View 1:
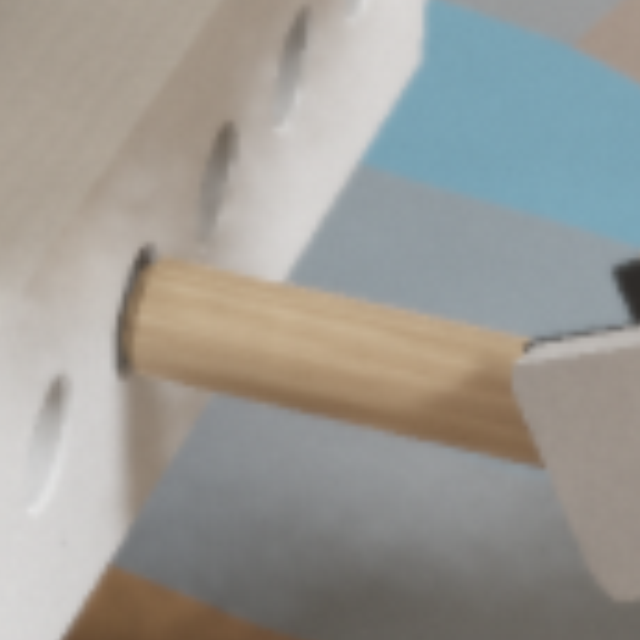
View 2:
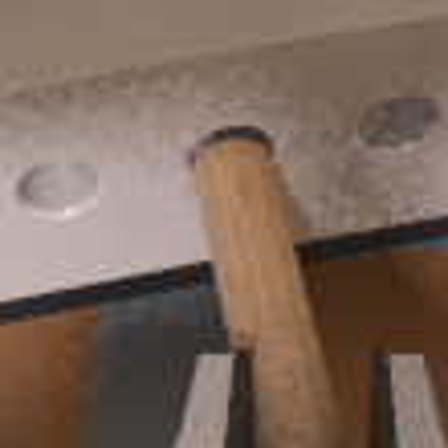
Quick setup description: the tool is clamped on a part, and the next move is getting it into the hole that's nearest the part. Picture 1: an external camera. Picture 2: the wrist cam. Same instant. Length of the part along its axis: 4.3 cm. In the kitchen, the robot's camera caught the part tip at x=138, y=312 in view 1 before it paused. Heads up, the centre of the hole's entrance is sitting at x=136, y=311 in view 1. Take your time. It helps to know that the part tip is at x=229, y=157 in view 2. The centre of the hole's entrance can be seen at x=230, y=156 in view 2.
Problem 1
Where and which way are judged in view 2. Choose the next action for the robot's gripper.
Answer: It's lined up and straight, so guide it straight in.
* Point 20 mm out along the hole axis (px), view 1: x=468, y=386
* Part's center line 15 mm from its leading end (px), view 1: x=385, y=368
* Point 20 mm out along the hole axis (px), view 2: x=275, y=336
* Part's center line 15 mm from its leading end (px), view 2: x=261, y=289
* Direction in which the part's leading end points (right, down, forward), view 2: [-0.22, -0.85, 0.48]
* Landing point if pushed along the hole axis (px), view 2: x=228, y=156
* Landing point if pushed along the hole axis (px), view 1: x=135, y=311
